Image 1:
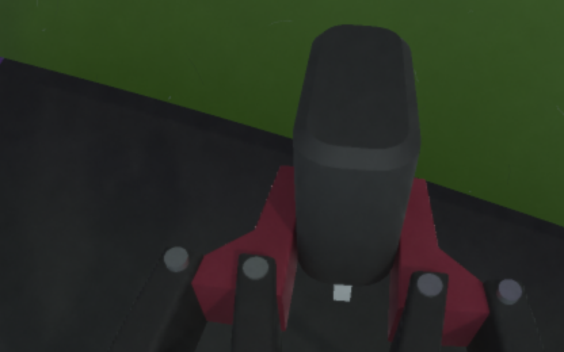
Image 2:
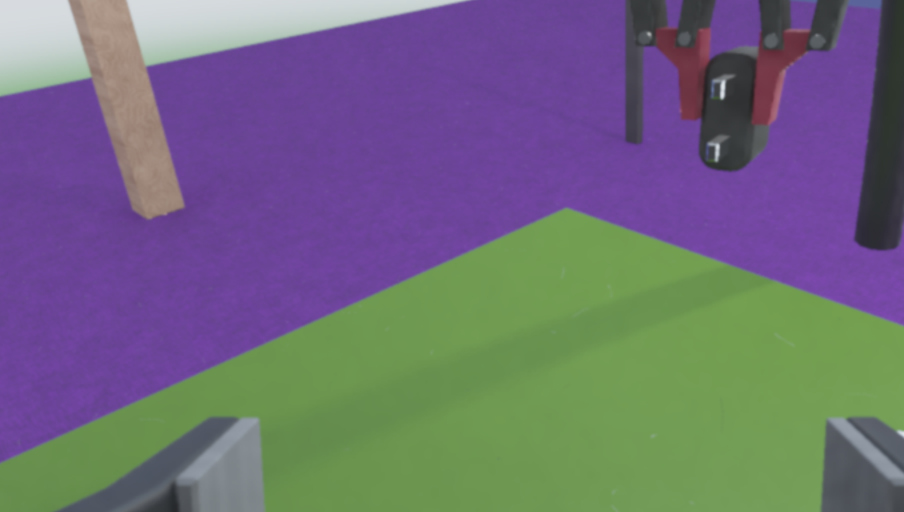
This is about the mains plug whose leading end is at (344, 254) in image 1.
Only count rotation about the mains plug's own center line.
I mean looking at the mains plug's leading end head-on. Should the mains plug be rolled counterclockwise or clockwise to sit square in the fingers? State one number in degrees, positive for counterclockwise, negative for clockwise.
1
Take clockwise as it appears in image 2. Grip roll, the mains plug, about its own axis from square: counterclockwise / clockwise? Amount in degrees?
Clockwise, 1 degree
